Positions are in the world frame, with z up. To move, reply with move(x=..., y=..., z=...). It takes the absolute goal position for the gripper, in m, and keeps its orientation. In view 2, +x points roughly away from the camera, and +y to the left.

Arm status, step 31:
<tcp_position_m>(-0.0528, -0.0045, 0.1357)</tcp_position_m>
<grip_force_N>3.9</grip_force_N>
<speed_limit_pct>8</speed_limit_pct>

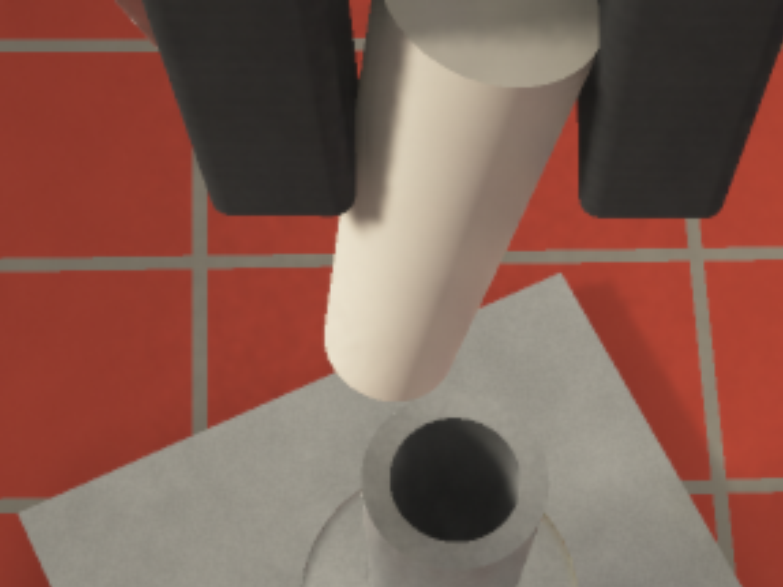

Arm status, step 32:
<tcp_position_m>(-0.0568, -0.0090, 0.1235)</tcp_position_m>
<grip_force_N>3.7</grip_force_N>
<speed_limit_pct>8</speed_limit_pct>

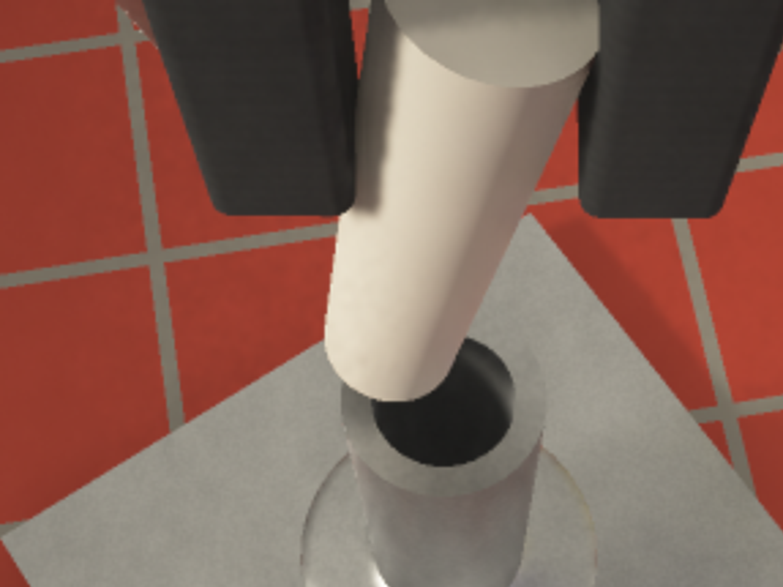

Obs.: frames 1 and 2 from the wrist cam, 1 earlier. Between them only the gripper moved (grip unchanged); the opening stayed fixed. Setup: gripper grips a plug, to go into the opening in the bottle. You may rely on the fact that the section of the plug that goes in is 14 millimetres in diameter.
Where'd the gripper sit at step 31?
(-0.0528, -0.0045, 0.1357)
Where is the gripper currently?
(-0.0568, -0.0090, 0.1235)
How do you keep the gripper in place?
move(x=-0.0568, y=-0.0090, z=0.1235)
